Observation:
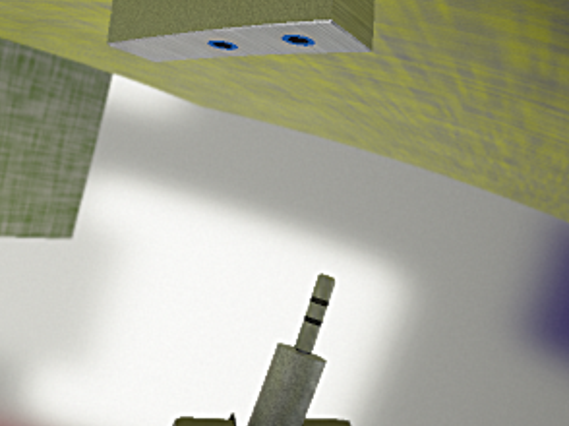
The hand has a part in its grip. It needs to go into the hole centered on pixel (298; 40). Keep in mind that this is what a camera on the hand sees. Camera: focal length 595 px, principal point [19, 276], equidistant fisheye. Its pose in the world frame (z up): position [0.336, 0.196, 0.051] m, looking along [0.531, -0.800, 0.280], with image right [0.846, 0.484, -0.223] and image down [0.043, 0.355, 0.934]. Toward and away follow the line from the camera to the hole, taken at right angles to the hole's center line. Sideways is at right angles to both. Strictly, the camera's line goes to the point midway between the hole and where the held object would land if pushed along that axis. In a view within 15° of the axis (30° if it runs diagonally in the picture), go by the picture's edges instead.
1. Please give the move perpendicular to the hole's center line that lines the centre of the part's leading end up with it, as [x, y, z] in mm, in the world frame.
[-1.1, -12.5, 1.9]

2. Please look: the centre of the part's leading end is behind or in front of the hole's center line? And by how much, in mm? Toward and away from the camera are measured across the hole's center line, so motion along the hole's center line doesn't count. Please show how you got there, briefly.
Tip at [327, 275], hole at [298, 40]
Gap along the axis ≈ 41.8 mm
Pushed straight in, it lands at [359, 40]
Its miss has a component of 9.3 px toward the viewer
Scale that way ≈ 1.66 px/mm
Offset = 9.3 / 1.66 = 5.6 mm
=> 5.6 mm in front

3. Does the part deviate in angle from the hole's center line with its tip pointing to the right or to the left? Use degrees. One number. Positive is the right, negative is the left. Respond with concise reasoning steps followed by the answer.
Tip at [327, 275]
20 mm back along its center line: [290, 384]
If it were straight, that would be at [301, 385]
The difference has a component of 11.8 px to the left
At about 5.46 px/mm, that's 11.8 / 5.46 = 2.2 mm
Its tail end leans asin(2.2 / 20) = 6° that way, so its tip points to the right
=> +6

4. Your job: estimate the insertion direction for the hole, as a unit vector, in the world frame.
[0.00, -0.15, -0.99]

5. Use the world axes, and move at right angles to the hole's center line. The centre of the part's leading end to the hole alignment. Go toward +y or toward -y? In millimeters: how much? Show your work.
Move to the right ≈ -11.4 mm, along [0.52, 0.85, -0.13]
Move away from the viewer ≈ 5.6 mm, along [0.86, -0.51, 0.08]
y: -11.4 × 0.85 + 5.6 × -0.51 = -12.5 mm
=> 12.5 mm -y

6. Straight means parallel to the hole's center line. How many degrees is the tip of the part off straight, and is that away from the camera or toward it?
4°, away from the camera

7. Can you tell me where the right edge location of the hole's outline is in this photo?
[308, 41]

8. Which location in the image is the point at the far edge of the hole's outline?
[298, 43]

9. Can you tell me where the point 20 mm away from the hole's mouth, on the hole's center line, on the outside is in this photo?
[286, 143]

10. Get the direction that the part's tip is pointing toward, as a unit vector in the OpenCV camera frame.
[0.27, -0.95, -0.15]

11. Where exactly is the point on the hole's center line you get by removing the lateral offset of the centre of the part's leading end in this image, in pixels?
[267, 260]
